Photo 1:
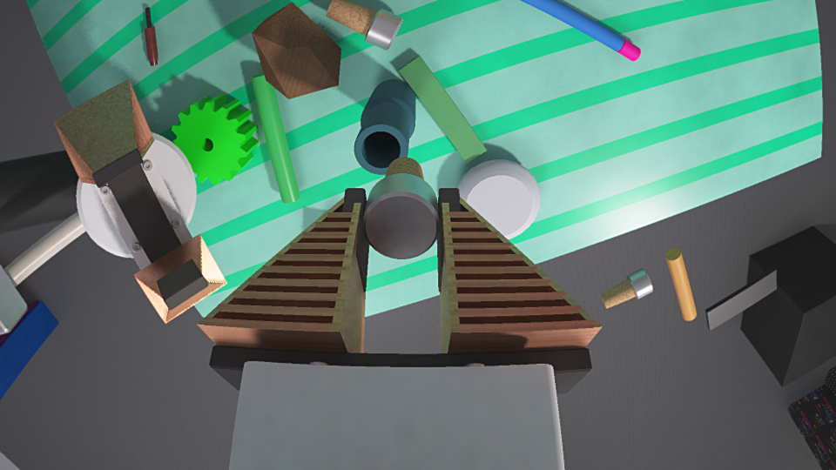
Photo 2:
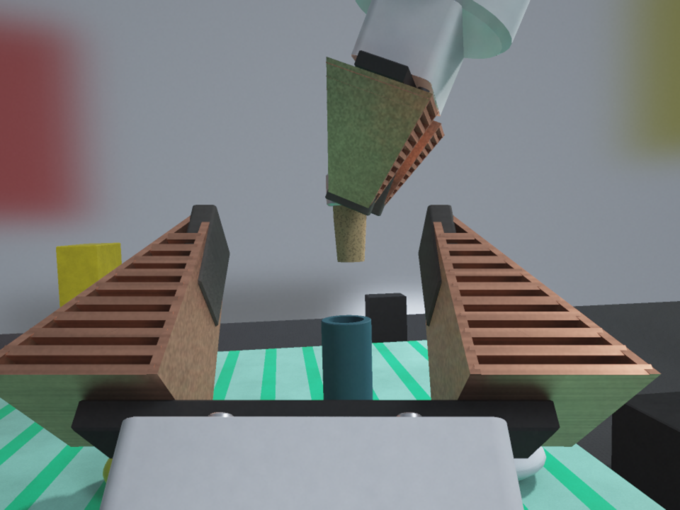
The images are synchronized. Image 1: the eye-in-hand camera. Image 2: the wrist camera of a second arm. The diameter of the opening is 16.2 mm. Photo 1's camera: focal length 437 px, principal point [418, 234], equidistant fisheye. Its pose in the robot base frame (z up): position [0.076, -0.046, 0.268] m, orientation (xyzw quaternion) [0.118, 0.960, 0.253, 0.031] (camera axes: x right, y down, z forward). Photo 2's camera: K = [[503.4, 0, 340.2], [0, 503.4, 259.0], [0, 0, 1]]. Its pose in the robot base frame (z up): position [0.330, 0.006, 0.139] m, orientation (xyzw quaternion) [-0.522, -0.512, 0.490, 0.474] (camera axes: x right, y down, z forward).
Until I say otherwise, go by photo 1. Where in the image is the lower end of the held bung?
[404, 173]
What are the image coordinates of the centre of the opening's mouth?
[381, 149]
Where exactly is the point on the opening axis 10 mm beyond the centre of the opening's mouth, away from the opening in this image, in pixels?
[379, 158]
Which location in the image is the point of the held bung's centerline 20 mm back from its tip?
[403, 196]
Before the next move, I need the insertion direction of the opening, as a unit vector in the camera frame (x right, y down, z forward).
[0.00, -0.49, 0.87]
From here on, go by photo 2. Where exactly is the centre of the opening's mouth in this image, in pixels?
[346, 319]
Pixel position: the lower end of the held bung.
[351, 261]
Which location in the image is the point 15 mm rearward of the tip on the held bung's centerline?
[350, 229]
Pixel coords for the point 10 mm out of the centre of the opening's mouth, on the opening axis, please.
[345, 297]
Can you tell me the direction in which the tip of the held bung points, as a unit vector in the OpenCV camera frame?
[0.03, 1.00, 0.07]
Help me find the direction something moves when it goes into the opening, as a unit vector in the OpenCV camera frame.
[0.03, 1.00, 0.07]
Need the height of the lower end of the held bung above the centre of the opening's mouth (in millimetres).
25.5
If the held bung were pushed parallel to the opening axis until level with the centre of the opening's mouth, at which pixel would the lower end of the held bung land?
[352, 315]
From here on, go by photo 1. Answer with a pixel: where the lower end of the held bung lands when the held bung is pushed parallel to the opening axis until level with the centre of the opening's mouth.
[406, 150]
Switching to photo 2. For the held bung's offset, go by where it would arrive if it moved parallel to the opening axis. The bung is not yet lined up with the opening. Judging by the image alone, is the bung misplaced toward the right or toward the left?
Toward the right
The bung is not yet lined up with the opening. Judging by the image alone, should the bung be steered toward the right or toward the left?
Toward the left
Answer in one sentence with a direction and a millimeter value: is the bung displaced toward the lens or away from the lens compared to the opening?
It is displaced 10.1 mm away from the lens.
